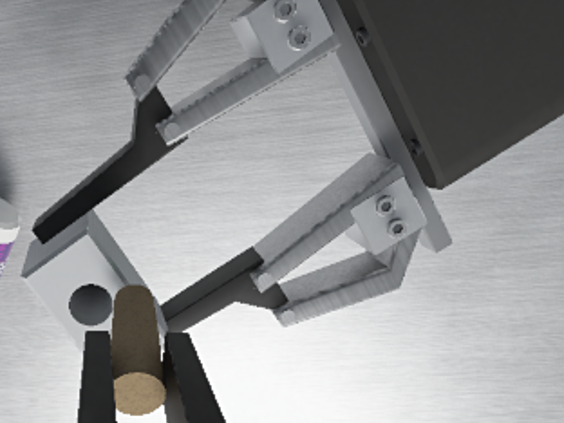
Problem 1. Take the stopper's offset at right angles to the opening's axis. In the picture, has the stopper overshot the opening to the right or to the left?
It has overshot to the right.
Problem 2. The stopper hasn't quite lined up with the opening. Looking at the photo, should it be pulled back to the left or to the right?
It should be pulled back to the left.
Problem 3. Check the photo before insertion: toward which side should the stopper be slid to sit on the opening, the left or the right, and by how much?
The left, 12 mm
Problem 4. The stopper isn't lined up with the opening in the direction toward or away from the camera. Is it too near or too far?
Too near
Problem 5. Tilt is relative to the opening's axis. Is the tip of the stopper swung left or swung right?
It's swung right.
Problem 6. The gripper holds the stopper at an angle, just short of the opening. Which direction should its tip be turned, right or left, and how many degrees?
Left, 5.2 degrees
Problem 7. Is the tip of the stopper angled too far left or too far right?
Too far right
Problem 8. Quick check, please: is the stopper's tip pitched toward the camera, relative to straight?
Yes
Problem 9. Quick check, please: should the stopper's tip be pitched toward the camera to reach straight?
No
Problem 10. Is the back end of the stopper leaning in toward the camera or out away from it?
away
